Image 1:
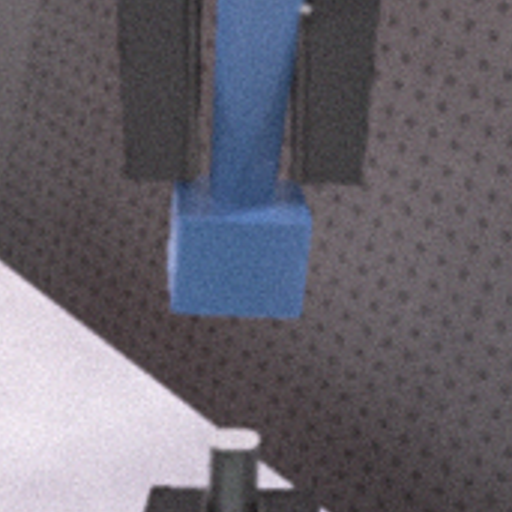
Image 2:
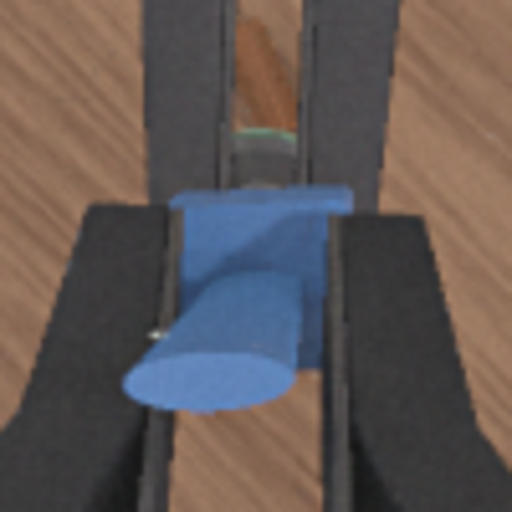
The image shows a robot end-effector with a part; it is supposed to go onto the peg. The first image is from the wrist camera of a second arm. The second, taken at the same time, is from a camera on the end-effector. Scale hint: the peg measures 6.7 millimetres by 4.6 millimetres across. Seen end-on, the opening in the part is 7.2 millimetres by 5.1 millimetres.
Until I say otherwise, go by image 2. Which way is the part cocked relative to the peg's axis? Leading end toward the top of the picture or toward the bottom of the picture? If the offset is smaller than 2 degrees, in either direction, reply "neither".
neither

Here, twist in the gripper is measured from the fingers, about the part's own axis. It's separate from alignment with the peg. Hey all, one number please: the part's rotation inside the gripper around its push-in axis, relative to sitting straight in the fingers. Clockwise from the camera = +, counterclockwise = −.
-5°

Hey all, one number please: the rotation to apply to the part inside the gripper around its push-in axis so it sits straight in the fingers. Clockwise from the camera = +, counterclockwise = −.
5°

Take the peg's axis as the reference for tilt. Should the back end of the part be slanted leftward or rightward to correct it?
It should be slanted rightward.

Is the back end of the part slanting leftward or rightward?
It slants leftward.

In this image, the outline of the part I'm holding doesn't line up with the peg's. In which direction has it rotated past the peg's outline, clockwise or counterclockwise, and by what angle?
Counterclockwise, 5°.

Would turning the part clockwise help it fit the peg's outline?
Yes.

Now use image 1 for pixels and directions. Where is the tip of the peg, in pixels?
(233, 439)

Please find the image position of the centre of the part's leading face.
(232, 291)

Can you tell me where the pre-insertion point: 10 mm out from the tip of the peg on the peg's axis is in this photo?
(234, 372)

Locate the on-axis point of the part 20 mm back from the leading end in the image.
(247, 135)

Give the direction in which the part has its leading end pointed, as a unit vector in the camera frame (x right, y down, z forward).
[-0.09, 0.90, 0.43]

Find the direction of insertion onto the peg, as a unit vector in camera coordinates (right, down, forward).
[-0.02, 0.90, 0.44]

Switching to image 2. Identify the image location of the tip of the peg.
(261, 254)

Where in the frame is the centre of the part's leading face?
(266, 267)

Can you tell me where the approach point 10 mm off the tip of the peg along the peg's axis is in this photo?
(261, 268)

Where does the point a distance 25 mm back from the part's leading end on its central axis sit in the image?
(243, 313)

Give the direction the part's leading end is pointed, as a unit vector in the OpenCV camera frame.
[0.07, 0.07, 0.99]

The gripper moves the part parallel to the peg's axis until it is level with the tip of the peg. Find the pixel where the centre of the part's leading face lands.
(266, 237)

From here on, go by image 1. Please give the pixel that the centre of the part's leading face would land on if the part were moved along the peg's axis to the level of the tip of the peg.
(229, 446)
